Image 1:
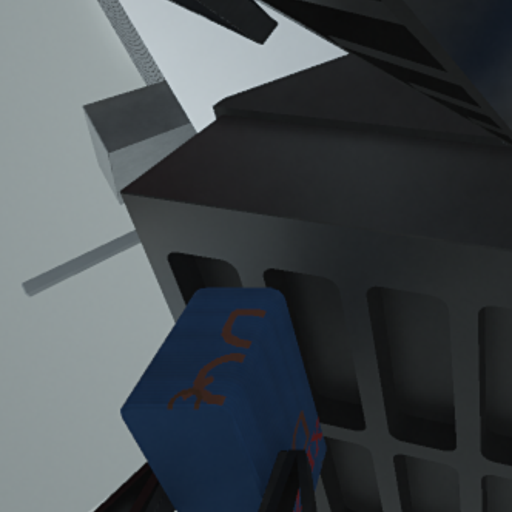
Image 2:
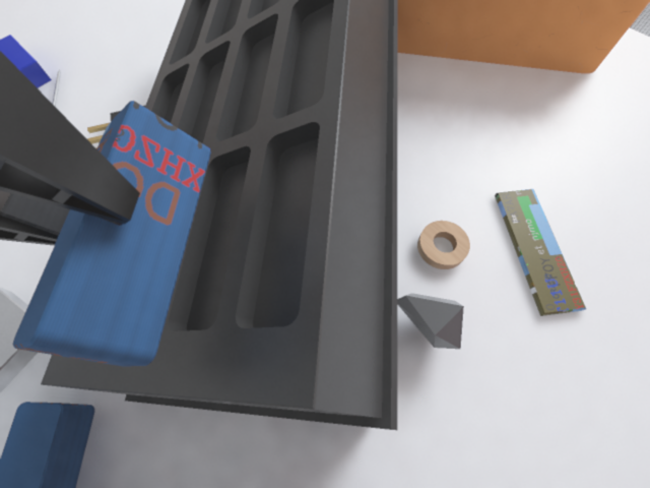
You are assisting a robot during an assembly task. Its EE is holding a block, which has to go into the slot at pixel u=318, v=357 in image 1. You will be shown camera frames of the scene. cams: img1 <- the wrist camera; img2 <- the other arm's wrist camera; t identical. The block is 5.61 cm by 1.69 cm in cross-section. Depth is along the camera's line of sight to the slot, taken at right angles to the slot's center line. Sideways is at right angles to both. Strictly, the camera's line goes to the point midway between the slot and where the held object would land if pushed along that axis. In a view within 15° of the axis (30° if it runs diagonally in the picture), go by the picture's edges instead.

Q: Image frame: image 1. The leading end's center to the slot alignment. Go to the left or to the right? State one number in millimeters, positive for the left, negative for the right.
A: -7.4

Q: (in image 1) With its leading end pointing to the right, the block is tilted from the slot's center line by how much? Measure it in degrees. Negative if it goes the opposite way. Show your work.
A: Leading end at (268, 378)
20 mm back along its center line: (222, 493)
If it were straight, that would be at (200, 490)
The difference has a component of 20.0 px to the right
At about 5.74 px/mm, that's 20.0 / 5.74 = 3.5 mm
Its tail end leans asin(3.5 / 20) = 10° that way, so its leading end points to the left
Answer: -10

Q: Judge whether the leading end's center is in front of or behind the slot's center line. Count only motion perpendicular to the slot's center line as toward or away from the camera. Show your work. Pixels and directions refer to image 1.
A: Image 1: leading end at (268, 378), slot at (318, 357)
Image 2: leading end at (170, 248), slot at (211, 231)
Let g be the gap along the axis, d the offset away from image 1's camera, and s the offset to the right in image 1
s ≈ -7.4 mm
In image 1 it looks 7.2 mm out along the axis: 0.88 g + 0.47 d + 0.01 s = 7.2
In image 2 it looks 8.9 mm across the axis (down is positive): -1.0 d + 0.04 s = 8.9
Solving: g = 13.2 mm, d = -9.2 mm
Answer: in front

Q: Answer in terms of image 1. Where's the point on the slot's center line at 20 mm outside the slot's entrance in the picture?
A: (270, 447)

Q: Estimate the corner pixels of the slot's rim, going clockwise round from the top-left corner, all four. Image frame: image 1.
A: (259, 266), (337, 279), (367, 433), (304, 419)

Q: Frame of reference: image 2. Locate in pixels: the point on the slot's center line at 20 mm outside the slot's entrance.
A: (153, 196)

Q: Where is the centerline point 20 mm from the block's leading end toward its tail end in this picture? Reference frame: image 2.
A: (84, 214)

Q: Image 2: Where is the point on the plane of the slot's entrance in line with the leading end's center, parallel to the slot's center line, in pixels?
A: (208, 267)

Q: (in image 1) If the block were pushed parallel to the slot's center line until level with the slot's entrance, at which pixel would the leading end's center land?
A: (302, 324)

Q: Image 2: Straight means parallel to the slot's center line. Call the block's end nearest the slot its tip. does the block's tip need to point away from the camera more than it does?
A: yes

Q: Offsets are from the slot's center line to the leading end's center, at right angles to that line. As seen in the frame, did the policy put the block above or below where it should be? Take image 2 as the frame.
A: Below

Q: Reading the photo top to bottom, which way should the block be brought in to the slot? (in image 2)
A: Toward the top
